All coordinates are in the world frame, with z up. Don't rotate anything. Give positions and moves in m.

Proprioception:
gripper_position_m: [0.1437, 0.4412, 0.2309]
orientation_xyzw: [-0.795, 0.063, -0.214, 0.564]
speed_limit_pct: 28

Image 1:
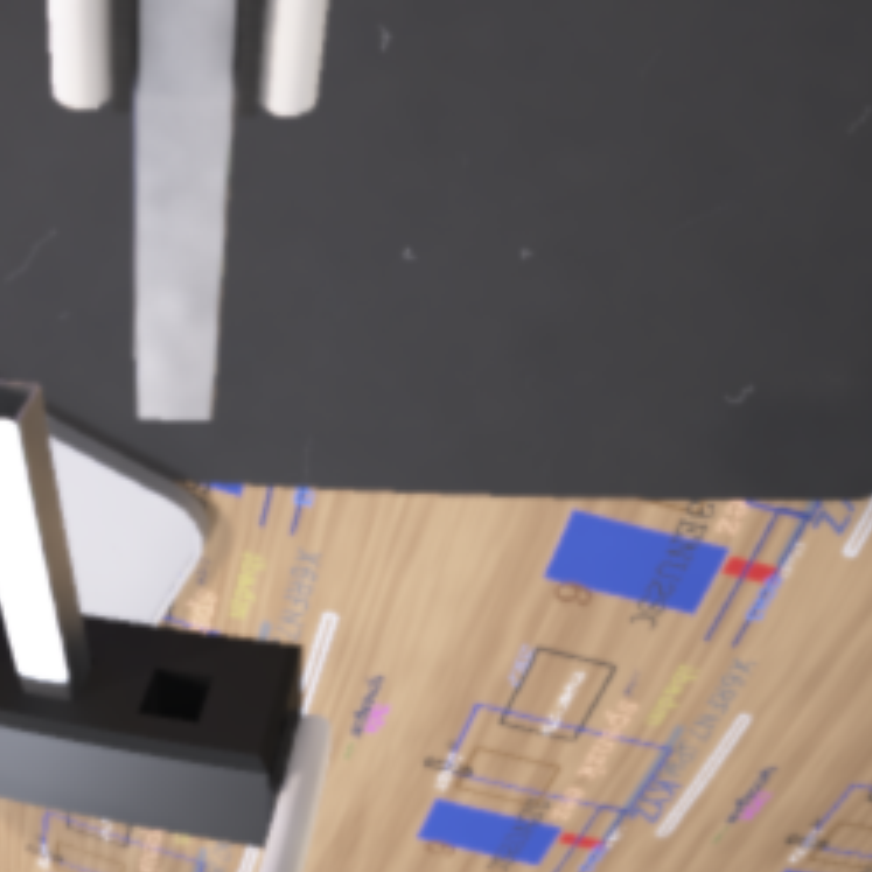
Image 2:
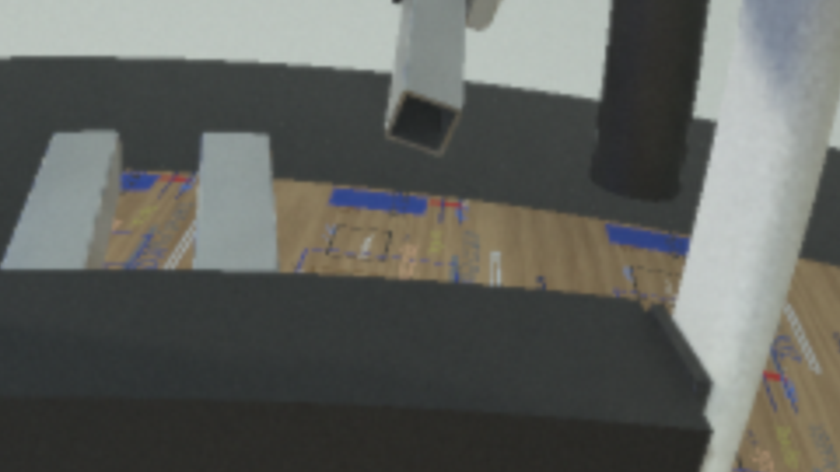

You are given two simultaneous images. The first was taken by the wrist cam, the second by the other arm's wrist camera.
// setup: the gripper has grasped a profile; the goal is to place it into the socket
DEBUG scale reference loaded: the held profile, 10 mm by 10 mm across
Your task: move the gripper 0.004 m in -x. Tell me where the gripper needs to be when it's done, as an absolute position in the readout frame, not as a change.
[0.1397, 0.4412, 0.2309]
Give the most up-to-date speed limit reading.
28%
